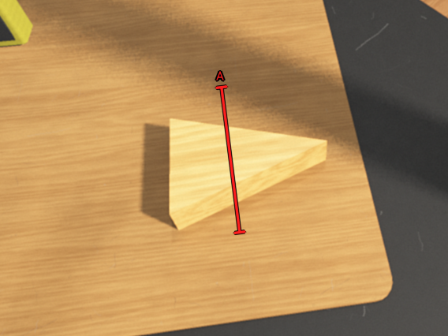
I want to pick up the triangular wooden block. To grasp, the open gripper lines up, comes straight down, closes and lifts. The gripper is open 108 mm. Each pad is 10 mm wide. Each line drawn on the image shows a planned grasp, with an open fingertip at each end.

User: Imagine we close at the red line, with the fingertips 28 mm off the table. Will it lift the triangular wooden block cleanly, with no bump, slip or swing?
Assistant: No.
